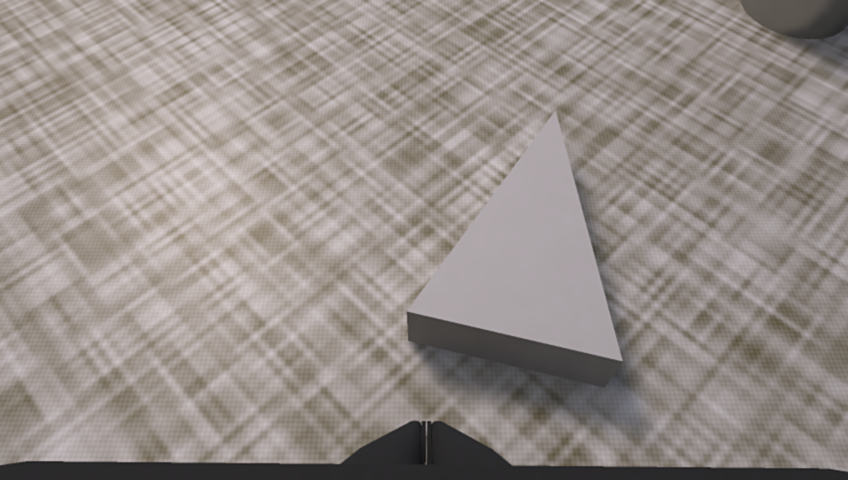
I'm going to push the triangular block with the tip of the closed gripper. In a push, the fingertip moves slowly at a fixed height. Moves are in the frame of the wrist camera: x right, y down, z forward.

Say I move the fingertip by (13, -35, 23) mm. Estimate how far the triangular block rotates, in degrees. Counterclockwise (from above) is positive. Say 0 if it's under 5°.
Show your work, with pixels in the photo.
The push goes from (426, 452) to (470, 302).
In the photo, it goes mostly up.
The center of mass is at (524, 264). Projected to the push's height, it's at (526, 255).
The push's line passes left of the center of mass.
Pushing up, left of the center of mass, turns it clockwise.
Answer: -10

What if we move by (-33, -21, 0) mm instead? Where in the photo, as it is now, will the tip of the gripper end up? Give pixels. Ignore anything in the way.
(294, 367)

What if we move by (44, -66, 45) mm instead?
(563, 198)

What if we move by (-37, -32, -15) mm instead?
(257, 331)

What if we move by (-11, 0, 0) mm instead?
(382, 452)

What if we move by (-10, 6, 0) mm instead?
(385, 477)
